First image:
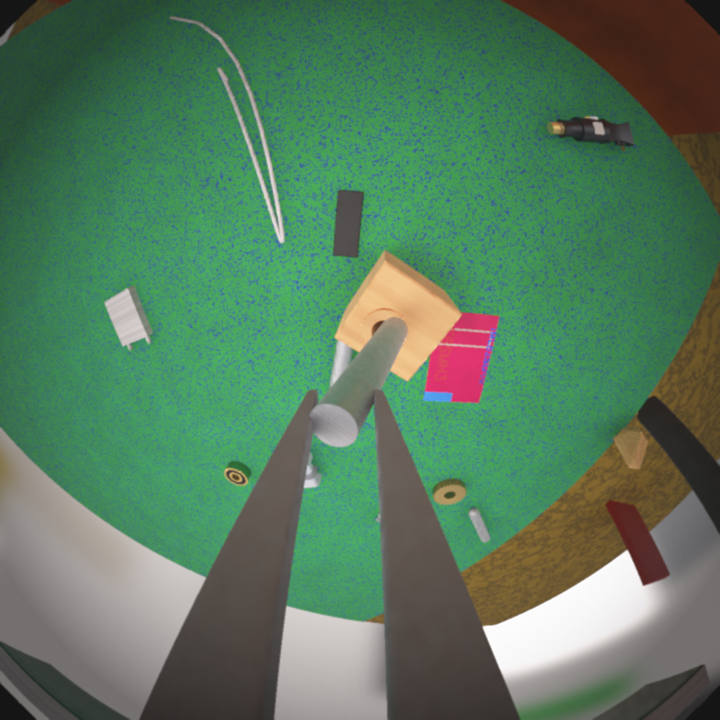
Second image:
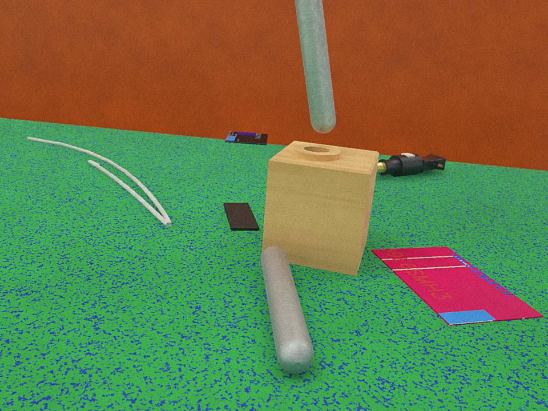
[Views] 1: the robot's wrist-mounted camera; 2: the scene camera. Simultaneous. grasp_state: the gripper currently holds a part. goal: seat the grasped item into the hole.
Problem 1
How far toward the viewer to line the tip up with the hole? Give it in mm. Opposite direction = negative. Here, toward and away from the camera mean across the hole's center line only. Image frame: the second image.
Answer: 8.9

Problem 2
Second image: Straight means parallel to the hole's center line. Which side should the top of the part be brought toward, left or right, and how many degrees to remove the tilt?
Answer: Right, 13°

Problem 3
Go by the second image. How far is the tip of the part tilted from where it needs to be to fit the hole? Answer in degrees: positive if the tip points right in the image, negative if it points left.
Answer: +13°

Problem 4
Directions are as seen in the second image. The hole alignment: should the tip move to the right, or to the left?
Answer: left

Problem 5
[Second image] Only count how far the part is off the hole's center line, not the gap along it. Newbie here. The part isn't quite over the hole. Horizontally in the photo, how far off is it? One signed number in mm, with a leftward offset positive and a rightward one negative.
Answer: -3.6 mm
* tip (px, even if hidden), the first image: [396, 326]
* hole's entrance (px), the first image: [384, 332]
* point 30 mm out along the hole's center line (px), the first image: [383, 354]
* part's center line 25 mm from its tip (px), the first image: [387, 341]
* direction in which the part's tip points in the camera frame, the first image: [0.29, -0.39, 0.88]
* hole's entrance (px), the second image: [316, 149]
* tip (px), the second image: [324, 132]
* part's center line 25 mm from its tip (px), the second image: [319, 89]
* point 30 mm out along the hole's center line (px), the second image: [322, 96]
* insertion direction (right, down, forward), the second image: [-0.07, 0.94, 0.32]
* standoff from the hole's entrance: 8.3 mm
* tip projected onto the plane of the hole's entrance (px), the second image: [323, 146]
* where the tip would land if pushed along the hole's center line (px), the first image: [396, 321]
